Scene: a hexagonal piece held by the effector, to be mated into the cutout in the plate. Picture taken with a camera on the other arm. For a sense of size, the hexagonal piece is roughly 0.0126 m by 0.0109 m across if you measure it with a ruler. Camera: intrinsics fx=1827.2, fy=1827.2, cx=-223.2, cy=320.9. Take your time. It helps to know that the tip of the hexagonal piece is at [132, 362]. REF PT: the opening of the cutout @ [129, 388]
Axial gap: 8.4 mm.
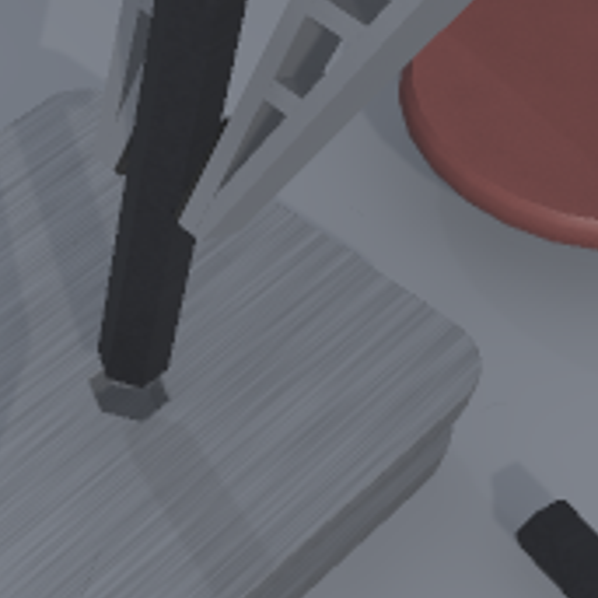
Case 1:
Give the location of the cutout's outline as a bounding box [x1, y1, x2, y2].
[91, 358, 167, 418]

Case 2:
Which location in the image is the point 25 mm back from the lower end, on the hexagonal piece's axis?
[149, 270]

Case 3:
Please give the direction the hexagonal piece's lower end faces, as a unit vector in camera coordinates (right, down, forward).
[0.04, 0.62, 0.79]

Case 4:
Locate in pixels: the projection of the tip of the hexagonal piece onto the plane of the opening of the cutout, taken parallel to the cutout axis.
[125, 391]

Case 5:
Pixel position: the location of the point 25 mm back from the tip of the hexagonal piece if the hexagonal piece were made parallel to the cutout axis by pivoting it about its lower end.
[153, 267]

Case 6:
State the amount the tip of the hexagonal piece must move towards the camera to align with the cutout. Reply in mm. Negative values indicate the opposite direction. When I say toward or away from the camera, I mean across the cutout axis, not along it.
-0.9

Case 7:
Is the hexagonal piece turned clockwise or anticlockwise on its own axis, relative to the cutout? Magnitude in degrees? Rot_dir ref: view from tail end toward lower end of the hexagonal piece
4° clockwise

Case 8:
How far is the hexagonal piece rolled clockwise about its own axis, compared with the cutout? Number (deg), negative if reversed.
4

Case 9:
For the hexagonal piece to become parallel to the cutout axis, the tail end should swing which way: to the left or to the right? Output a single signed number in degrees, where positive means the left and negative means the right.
-1

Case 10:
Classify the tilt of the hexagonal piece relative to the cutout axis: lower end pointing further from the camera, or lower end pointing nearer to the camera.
further

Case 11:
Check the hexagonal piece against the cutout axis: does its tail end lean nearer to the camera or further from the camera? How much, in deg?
2° nearer

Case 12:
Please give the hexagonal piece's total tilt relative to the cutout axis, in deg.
2
